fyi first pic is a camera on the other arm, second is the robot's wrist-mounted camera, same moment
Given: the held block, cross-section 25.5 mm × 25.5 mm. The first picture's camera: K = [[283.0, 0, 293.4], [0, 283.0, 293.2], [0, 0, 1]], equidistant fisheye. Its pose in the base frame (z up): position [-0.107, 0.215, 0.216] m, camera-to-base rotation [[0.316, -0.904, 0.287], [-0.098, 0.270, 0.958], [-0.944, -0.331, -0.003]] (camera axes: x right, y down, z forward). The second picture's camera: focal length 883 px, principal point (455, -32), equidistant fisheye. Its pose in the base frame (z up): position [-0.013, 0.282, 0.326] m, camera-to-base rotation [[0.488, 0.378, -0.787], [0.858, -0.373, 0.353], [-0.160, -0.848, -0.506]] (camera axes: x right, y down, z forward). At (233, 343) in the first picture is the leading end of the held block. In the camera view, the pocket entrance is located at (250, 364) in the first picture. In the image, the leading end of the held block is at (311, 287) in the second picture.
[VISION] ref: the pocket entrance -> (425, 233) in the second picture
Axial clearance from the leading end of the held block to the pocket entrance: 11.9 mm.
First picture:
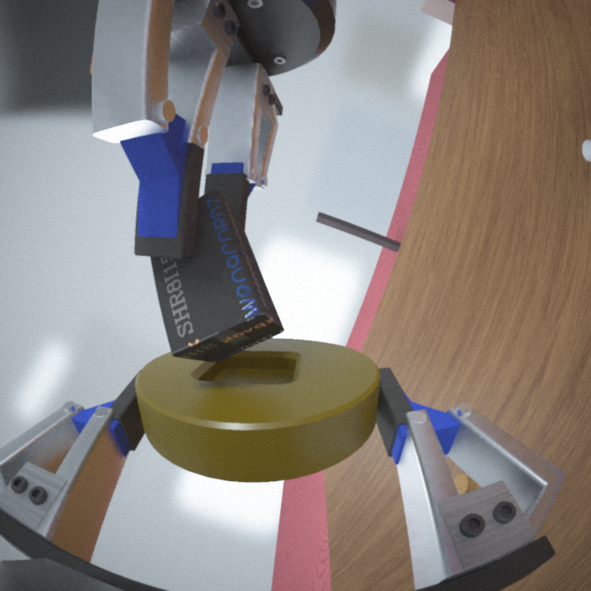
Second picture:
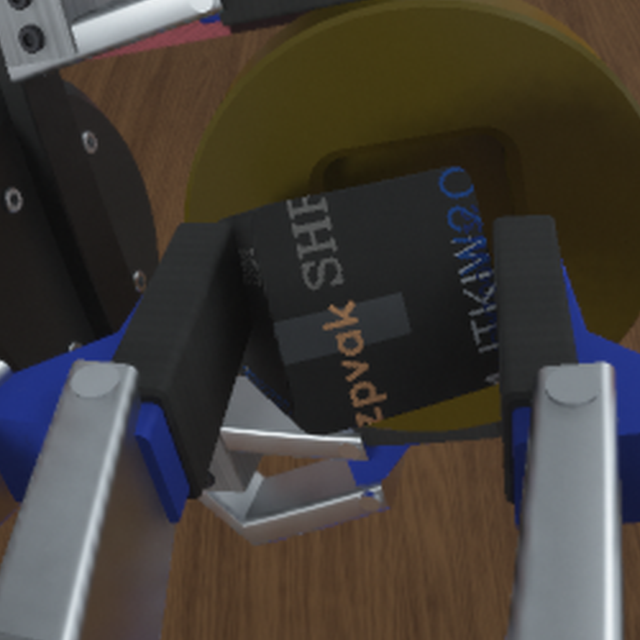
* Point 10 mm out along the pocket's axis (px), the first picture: (249, 335)
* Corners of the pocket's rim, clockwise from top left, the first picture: (192, 377), (222, 351), (297, 352), (291, 382)
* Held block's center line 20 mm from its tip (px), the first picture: (212, 278)
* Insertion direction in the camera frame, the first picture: [0.02, 1.00, 0.08]
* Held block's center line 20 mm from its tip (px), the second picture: (344, 293)
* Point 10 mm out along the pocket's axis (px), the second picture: (429, 263)
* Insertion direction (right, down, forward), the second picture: [-0.08, -0.16, 0.98]
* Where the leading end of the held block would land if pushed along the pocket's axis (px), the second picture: (316, 250)
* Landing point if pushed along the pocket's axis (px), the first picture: (236, 384)
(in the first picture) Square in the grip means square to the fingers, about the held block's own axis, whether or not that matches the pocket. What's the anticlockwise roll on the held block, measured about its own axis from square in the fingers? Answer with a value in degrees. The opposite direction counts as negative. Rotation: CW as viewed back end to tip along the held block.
12
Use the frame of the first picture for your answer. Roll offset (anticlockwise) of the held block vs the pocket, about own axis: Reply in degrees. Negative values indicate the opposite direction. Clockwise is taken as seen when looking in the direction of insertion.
-1
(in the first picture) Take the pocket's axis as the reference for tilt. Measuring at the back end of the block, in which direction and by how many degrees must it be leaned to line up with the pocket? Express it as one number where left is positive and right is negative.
-17°
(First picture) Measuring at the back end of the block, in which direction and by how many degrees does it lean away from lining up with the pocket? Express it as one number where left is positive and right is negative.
+17°
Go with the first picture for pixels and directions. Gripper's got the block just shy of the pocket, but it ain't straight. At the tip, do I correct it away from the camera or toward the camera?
Away
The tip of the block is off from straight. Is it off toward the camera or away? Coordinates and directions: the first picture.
toward
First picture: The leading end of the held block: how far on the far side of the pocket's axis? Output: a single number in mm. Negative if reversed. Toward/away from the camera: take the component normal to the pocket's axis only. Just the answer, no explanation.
-17.3
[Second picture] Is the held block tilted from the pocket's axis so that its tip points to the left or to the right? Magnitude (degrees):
16 degrees left
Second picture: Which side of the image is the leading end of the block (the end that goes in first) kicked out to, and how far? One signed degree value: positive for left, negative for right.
16°
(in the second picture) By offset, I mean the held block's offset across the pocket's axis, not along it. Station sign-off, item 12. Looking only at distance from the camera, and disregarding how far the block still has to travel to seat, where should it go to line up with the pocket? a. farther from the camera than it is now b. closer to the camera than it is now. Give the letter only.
b
